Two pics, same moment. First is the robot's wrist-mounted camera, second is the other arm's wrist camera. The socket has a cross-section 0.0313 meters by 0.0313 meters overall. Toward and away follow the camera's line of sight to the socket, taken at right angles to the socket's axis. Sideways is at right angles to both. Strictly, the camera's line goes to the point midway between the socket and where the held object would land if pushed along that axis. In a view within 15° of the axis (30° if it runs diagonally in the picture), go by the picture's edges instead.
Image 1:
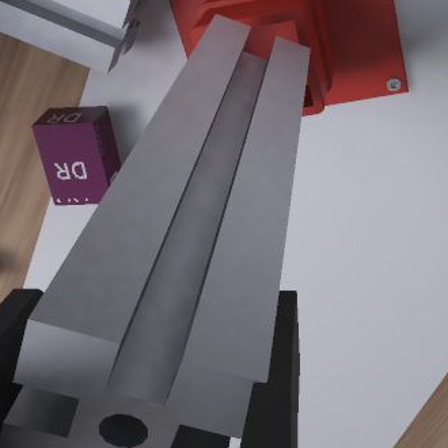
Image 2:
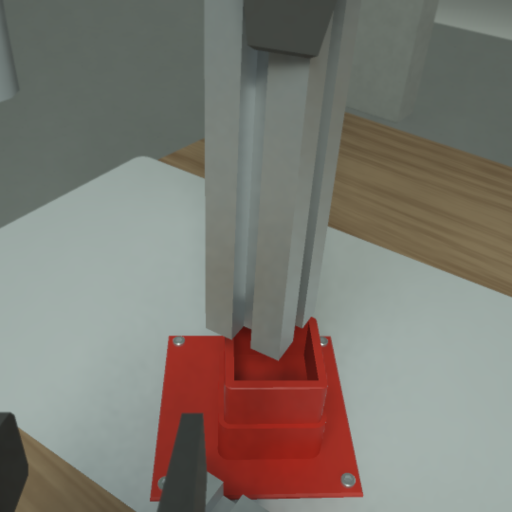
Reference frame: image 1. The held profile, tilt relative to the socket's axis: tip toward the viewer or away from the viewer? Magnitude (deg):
away, 1°
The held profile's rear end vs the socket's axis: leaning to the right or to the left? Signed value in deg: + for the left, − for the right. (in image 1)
-1
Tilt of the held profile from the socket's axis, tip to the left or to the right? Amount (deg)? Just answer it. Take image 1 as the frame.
left, 1°
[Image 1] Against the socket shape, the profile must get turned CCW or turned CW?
CCW
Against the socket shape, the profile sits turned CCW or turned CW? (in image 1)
CW
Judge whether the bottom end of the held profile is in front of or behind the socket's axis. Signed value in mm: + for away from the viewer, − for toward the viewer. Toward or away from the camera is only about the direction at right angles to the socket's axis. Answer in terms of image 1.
-5.0
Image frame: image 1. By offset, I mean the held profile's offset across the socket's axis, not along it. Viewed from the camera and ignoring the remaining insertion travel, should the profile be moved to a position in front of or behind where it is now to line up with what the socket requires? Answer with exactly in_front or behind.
behind
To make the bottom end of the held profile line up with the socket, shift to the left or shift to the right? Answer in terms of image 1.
right
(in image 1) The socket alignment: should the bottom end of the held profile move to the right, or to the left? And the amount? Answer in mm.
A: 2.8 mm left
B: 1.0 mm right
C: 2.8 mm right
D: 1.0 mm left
C
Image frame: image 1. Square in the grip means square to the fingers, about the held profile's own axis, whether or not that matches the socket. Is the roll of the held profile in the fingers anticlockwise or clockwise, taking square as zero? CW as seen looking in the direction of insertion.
clockwise
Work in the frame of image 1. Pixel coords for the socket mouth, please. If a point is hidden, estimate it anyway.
(258, 72)
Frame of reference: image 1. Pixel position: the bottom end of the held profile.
(248, 74)
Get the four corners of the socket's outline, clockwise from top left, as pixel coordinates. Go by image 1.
(201, 36), (293, 20), (313, 105), (226, 120)
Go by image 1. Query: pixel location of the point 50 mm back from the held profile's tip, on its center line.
(221, 152)
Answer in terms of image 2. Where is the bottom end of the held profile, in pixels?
(261, 319)
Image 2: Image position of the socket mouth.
(273, 349)
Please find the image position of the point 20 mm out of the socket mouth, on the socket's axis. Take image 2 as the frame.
(277, 311)
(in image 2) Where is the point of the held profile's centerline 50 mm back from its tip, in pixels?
(270, 204)
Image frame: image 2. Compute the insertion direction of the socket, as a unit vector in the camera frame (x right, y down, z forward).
[-0.07, 0.80, 0.60]
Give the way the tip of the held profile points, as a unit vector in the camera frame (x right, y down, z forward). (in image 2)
[-0.06, 0.81, 0.59]
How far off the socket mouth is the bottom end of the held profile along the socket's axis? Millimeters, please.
15.7 mm
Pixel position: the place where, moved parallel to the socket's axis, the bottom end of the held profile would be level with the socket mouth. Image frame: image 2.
(259, 348)
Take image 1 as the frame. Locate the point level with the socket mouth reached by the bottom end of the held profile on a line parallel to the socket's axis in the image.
(255, 56)
